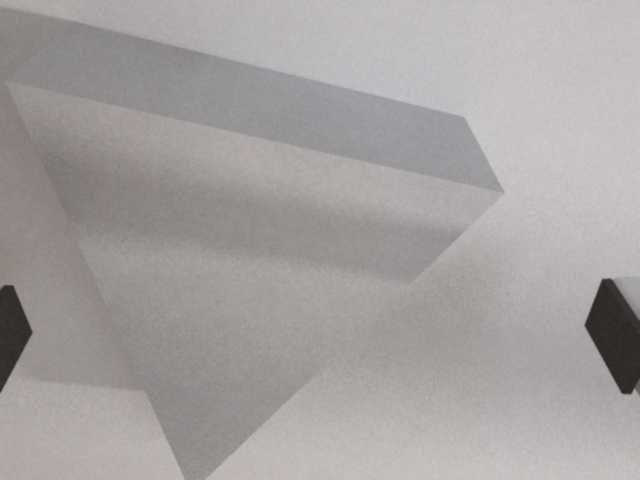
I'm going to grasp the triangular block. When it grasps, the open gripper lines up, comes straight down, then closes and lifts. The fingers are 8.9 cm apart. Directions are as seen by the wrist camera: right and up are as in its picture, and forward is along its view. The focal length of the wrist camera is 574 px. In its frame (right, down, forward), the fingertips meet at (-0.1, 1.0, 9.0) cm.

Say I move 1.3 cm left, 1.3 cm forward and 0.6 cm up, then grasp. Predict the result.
It's held firmly, and lifts cleanly.

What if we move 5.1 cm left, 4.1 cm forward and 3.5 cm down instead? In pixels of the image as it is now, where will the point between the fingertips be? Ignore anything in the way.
(88, 439)

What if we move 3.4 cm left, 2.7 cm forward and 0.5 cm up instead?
(147, 264)
